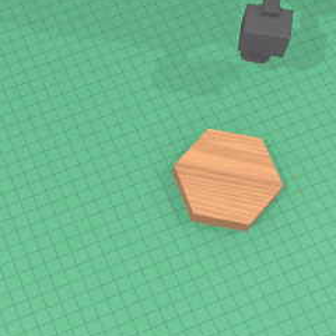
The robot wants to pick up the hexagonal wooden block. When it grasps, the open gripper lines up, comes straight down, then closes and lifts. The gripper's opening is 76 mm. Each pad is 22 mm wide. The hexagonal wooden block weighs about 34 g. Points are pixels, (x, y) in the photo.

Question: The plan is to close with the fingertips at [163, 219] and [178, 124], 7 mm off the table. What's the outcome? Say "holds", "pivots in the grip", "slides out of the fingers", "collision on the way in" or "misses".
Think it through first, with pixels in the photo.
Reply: Way in: clear.
The fingers overlap it by 8 mm from their tips.
They meet a corner or a slope.
That's too steep for friction to hold.
Answer: slides out of the fingers
